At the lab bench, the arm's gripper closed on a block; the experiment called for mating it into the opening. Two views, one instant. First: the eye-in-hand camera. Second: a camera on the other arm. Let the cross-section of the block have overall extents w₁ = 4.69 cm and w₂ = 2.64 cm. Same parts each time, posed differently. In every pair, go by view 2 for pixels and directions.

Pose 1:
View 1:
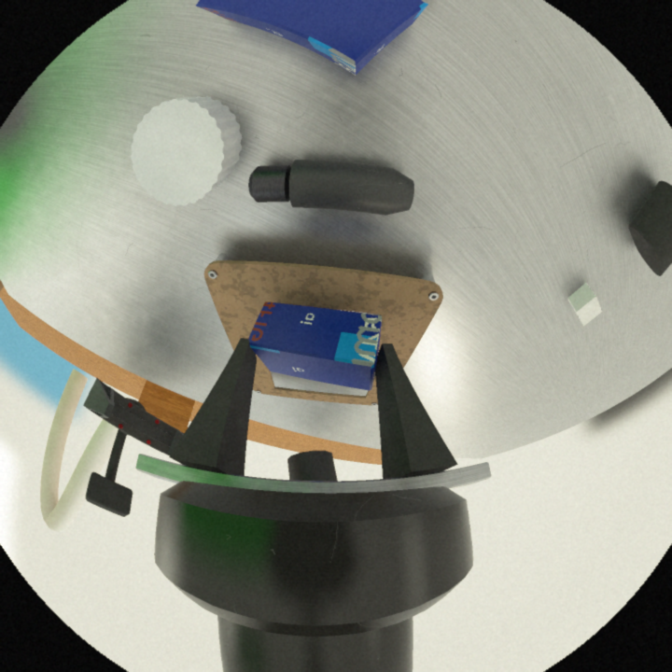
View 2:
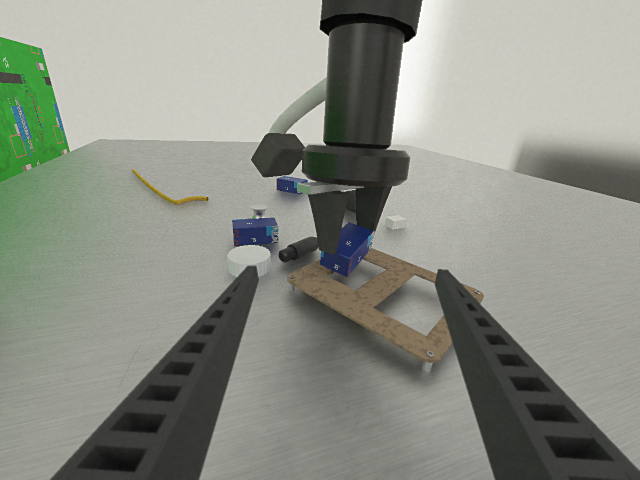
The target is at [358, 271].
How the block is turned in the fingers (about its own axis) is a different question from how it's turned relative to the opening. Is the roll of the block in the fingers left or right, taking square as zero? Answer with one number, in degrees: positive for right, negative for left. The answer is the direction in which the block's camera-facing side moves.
11
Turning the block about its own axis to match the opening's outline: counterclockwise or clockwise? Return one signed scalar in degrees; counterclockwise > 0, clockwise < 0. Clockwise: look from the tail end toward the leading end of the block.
-10
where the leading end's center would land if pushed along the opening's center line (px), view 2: [345, 265]

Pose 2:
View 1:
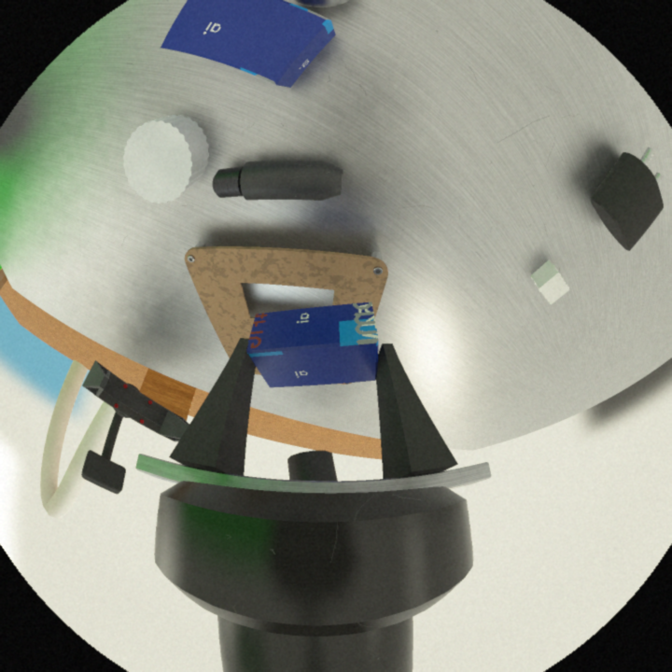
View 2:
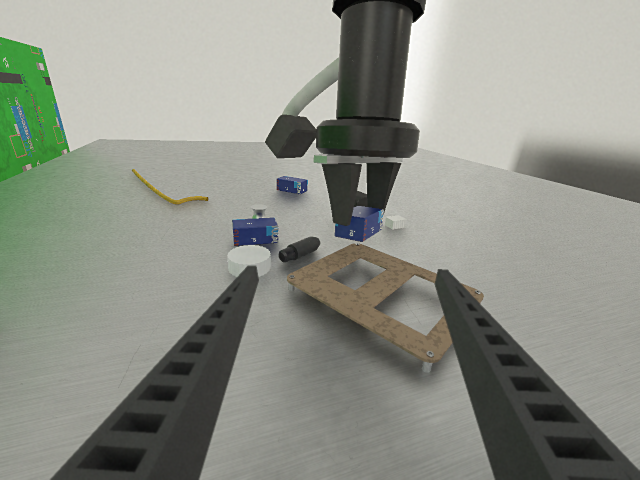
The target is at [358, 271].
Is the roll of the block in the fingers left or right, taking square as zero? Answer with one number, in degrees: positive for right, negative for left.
11
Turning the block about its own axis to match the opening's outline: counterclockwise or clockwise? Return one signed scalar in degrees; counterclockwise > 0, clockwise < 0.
-11
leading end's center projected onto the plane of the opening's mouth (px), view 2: [356, 257]

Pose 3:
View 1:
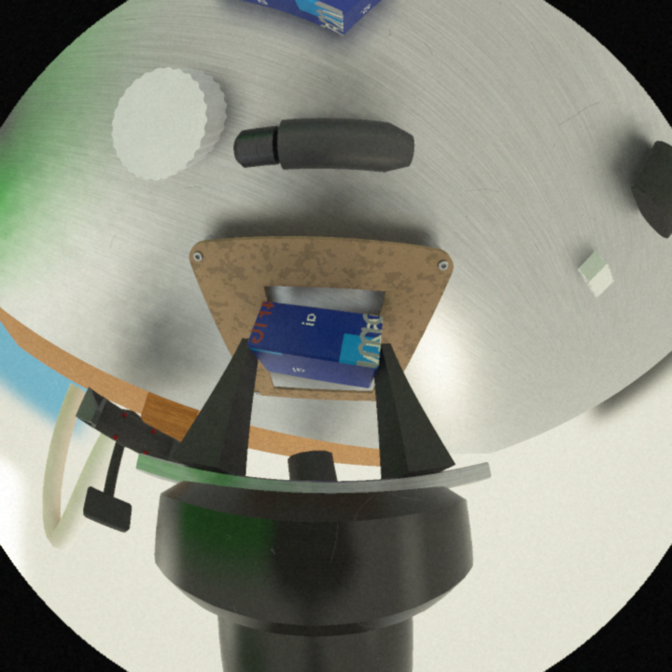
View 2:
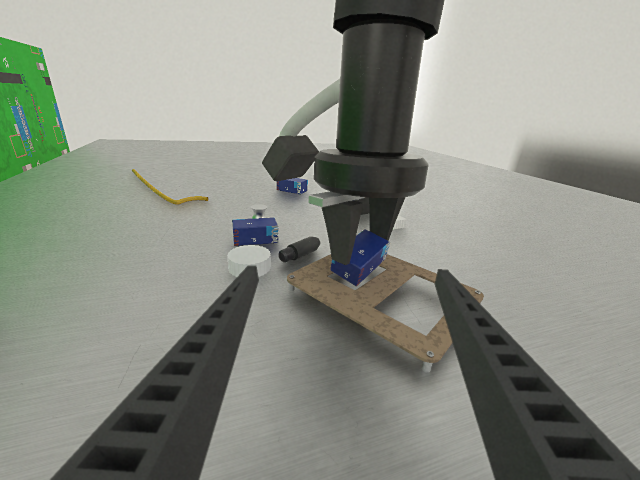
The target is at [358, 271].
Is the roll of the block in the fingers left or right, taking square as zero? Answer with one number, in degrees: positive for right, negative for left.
7
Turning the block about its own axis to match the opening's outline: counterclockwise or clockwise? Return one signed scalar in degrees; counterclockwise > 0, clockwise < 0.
-3
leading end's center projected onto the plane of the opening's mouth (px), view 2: [357, 271]

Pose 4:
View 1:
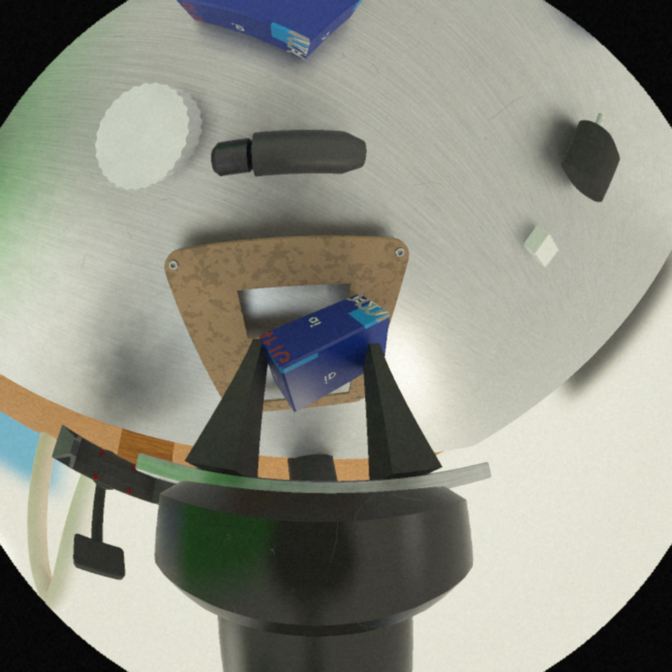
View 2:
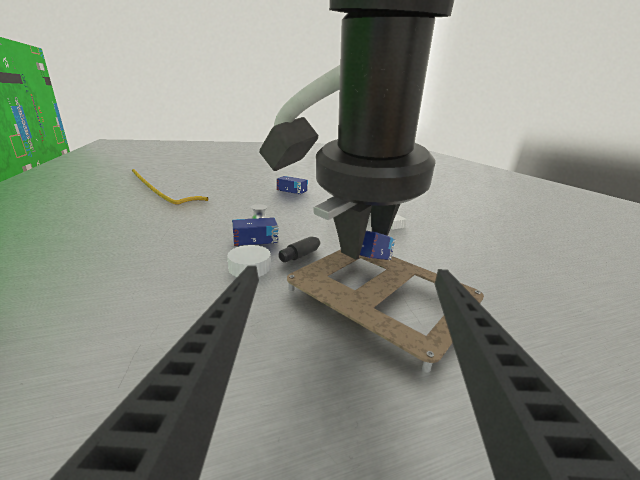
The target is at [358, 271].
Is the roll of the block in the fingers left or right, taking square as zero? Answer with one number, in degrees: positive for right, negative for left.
9
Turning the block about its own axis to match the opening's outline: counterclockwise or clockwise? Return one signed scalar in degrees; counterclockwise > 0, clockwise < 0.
-5
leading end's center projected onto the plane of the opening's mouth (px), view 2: [365, 269]
